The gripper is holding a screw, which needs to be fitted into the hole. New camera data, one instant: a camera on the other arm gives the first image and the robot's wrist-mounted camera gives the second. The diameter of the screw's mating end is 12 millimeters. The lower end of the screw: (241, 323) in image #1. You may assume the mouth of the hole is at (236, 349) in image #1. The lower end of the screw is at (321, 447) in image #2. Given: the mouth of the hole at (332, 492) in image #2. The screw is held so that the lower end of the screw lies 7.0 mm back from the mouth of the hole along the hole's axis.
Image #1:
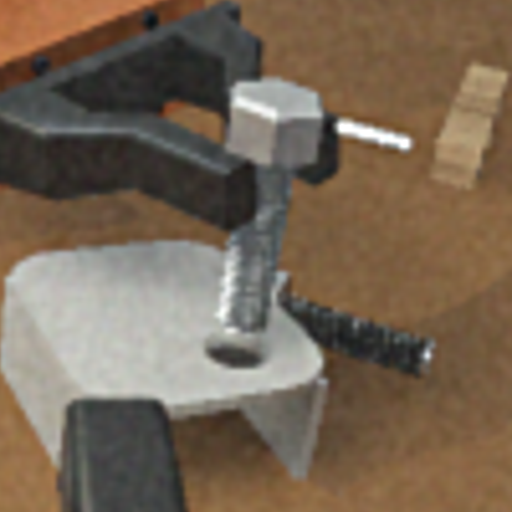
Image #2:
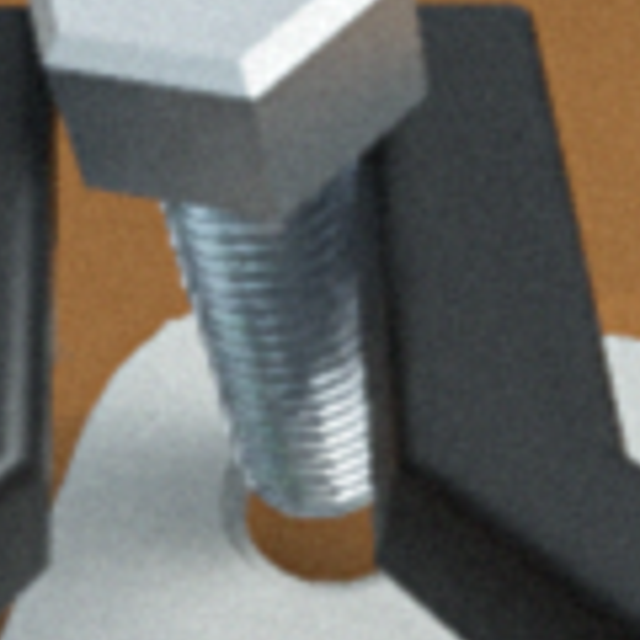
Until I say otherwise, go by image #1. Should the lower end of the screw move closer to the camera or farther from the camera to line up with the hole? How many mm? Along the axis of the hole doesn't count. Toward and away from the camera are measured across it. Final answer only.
0.0 mm
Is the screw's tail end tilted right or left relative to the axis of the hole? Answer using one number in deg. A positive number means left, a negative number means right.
0
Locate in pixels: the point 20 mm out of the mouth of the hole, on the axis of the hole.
(250, 272)
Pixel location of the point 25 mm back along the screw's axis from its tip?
(258, 223)
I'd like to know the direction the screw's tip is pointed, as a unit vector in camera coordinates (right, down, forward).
[-0.04, 0.86, 0.51]
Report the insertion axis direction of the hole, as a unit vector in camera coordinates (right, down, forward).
[-0.04, 0.86, 0.51]
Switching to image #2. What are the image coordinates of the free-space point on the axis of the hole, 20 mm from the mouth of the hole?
(300, 350)
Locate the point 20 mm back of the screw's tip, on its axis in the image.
(286, 293)
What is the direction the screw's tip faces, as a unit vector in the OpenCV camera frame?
[0.18, 0.69, 0.71]
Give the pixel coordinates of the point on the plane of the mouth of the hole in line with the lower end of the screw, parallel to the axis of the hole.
(332, 493)
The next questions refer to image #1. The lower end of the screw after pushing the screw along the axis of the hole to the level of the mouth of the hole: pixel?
(236, 349)
